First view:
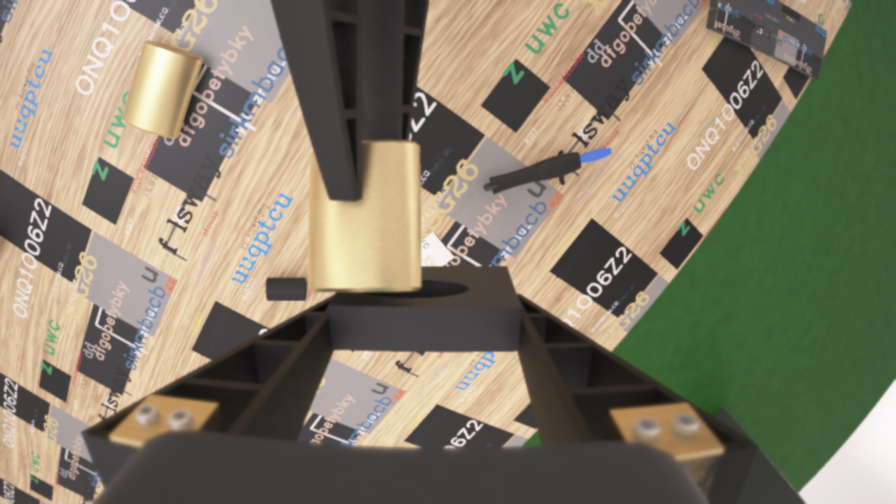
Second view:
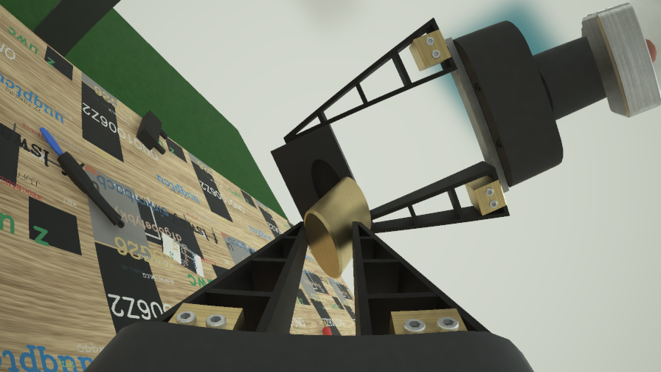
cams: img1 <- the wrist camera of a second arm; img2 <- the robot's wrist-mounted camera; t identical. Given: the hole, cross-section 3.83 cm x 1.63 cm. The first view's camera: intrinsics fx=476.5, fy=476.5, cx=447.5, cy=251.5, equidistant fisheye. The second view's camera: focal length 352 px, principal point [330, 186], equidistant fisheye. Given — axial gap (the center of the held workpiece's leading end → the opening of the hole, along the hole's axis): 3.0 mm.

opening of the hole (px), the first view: [412, 288]
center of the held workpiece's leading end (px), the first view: [363, 291]
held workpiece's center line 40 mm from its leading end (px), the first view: [363, 168]
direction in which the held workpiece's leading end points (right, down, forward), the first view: [0.02, 1.00, -0.09]
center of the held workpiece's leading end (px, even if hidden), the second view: [356, 206]
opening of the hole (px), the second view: [329, 189]
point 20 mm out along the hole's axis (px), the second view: [327, 197]
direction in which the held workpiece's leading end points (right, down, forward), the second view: [0.40, -0.35, 0.85]
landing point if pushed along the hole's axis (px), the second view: [356, 205]
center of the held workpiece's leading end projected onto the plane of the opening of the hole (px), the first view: [364, 300]
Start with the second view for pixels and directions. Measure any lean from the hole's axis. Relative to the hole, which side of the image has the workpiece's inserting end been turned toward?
Right
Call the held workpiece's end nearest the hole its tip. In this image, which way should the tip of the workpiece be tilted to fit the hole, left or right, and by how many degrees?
Left, 20 degrees
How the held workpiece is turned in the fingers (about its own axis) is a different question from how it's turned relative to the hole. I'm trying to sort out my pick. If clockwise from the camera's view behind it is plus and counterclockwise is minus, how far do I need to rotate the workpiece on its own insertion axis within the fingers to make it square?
19°
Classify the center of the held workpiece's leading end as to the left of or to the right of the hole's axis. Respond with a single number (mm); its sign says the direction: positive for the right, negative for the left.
+15.5
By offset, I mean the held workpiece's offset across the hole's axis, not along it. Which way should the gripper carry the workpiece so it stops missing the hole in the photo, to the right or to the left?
It should carry it to the left.
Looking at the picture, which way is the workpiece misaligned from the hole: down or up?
Down
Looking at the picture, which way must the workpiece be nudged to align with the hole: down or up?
Up
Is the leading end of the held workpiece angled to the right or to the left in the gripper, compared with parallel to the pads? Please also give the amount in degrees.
right, 21°
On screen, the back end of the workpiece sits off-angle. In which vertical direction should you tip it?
Up
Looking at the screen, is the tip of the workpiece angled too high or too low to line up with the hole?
Too high
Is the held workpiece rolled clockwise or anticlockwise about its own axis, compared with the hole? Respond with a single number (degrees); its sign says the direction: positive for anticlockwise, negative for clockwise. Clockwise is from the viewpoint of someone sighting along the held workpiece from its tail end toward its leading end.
-7
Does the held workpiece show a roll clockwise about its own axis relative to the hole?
yes
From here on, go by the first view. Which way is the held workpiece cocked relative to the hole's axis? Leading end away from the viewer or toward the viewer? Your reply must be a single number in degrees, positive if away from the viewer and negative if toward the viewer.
-23
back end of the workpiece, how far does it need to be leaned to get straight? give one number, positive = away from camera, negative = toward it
-23°
